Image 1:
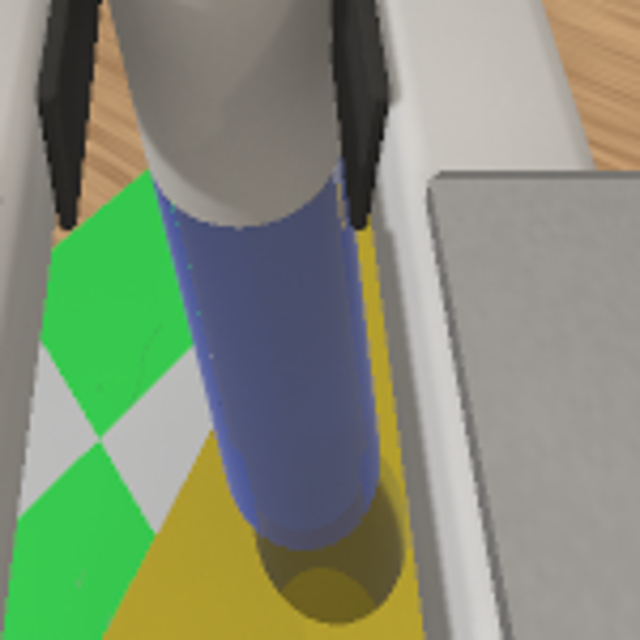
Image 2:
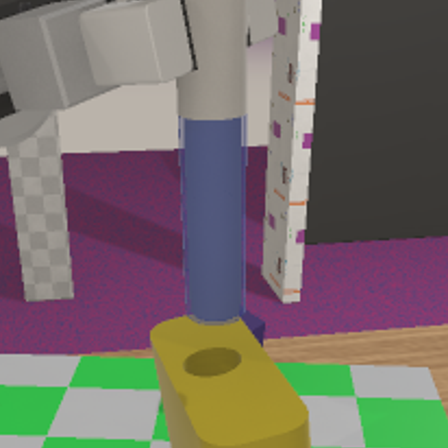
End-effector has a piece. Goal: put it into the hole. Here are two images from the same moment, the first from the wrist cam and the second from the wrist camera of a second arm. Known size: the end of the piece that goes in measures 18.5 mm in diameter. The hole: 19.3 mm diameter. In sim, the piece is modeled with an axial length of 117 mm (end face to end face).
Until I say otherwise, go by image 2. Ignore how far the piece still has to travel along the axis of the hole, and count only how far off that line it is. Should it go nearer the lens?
Yes
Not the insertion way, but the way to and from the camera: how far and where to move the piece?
1 mm closer to the camera
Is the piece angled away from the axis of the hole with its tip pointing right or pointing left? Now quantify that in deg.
6° left
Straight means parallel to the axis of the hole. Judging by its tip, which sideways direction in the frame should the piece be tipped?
Right
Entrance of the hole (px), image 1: (329, 517)
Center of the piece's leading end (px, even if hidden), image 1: (302, 452)
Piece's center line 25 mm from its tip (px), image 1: (280, 331)
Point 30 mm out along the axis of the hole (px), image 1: (331, 408)
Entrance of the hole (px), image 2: (212, 361)
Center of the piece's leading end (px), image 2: (215, 314)
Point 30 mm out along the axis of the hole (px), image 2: (199, 272)
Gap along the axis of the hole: 15 mm
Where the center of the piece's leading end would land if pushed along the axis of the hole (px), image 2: (221, 358)
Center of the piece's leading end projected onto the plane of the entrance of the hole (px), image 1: (302, 504)
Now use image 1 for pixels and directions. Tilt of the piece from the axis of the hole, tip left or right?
Right
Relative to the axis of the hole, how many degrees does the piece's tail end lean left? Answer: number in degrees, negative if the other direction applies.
+5
